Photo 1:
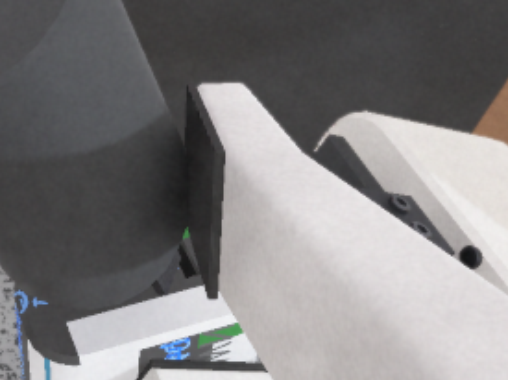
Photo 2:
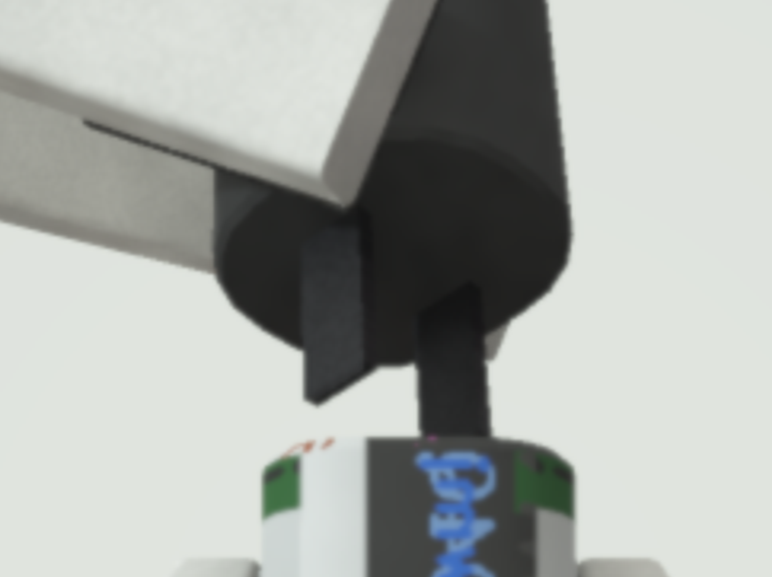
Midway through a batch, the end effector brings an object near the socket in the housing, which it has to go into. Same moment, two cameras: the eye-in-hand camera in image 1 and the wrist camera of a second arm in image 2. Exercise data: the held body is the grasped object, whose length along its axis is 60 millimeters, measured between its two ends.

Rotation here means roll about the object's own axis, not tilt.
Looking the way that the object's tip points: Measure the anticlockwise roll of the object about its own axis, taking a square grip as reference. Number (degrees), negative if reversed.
-24
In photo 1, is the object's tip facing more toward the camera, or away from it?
away
